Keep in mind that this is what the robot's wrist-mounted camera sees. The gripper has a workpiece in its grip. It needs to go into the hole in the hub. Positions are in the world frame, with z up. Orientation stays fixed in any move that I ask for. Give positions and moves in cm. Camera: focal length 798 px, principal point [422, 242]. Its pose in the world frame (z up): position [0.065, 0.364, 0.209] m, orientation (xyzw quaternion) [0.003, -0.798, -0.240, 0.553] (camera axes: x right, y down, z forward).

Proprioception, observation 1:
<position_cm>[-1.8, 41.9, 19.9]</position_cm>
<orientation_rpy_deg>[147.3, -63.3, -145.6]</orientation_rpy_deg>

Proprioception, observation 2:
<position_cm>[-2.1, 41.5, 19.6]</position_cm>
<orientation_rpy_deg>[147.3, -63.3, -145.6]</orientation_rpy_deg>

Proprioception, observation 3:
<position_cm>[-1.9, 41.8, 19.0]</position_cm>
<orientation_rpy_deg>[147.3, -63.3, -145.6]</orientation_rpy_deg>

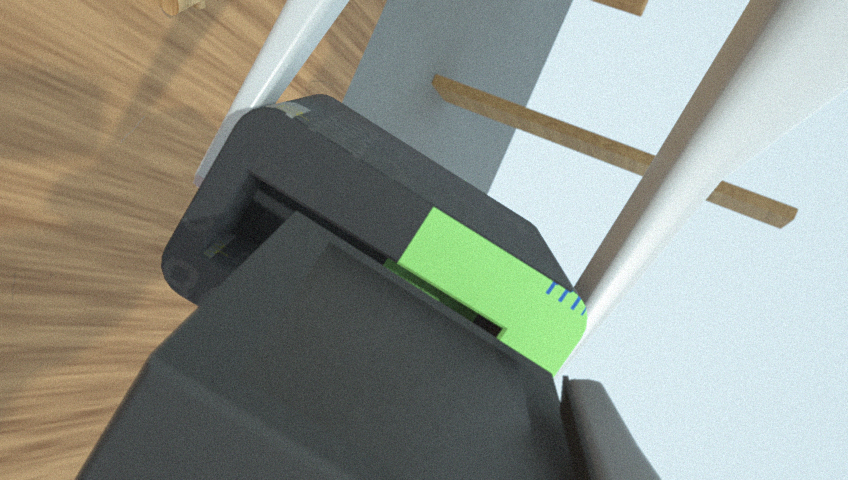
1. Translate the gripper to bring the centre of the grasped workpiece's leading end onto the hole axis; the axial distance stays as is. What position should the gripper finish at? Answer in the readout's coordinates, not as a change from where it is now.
[-1.6, 41.8, 18.2]
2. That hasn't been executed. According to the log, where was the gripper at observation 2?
[-2.1, 41.5, 19.6]
